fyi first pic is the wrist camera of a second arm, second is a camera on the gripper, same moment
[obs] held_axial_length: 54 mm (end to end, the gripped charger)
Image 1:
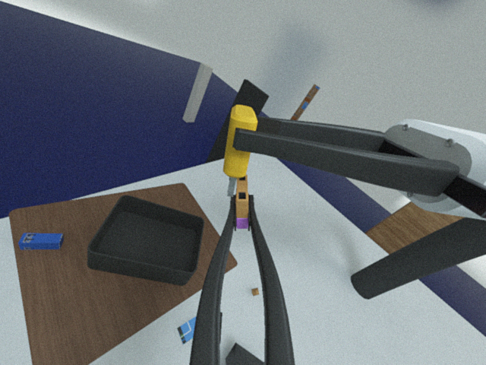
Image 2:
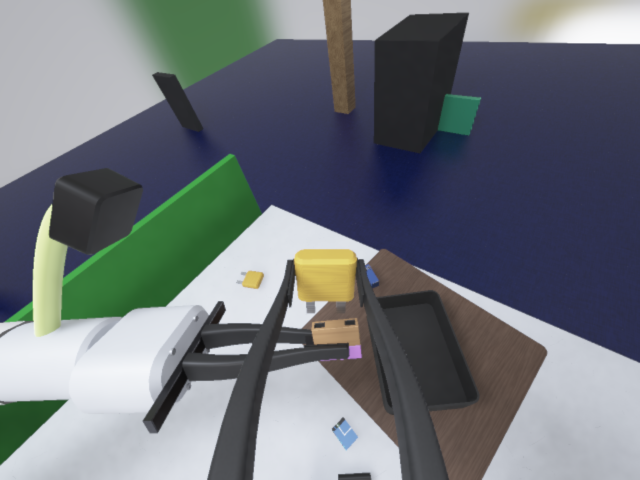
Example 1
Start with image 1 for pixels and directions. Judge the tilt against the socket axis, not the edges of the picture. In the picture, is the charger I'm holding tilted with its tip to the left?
Yes
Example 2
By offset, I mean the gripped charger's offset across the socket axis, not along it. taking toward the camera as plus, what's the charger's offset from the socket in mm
+5.5 mm
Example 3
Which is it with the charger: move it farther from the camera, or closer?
Move it farther from the camera, 5.5 mm.
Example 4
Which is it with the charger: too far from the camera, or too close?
Too close to the camera, 5.5 mm.
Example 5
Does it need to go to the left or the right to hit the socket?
right
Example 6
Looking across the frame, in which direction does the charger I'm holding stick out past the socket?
To the left.
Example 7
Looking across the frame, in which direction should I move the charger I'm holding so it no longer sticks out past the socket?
To the right.
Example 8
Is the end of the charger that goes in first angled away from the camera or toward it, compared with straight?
toward
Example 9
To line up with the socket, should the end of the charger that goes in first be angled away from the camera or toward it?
away
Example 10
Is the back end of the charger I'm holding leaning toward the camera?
No.
